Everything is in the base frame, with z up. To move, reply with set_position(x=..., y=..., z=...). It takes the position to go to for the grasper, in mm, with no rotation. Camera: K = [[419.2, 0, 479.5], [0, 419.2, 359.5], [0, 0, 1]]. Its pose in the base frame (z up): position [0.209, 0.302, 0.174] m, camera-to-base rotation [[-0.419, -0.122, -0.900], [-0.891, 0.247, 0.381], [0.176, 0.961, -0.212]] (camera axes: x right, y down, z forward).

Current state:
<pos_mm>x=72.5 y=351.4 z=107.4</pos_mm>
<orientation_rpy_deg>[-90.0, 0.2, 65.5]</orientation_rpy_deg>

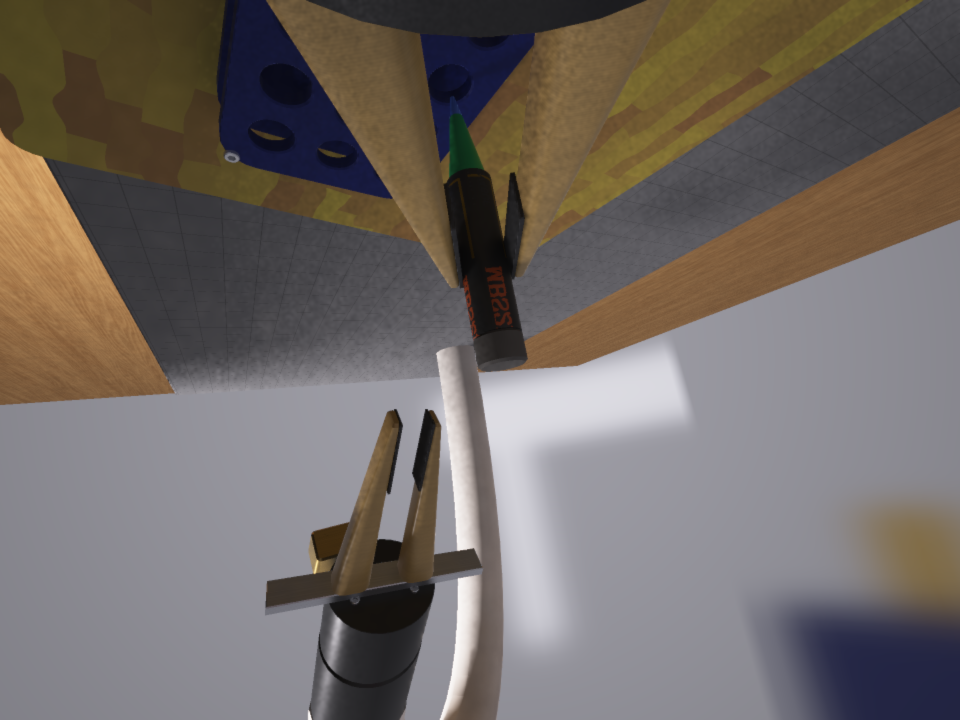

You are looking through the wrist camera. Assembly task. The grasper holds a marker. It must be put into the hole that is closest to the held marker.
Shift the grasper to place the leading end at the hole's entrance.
set_position(x=72.3, y=351.4, z=101.3)
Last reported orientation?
[-90.0, 0.2, 65.5]
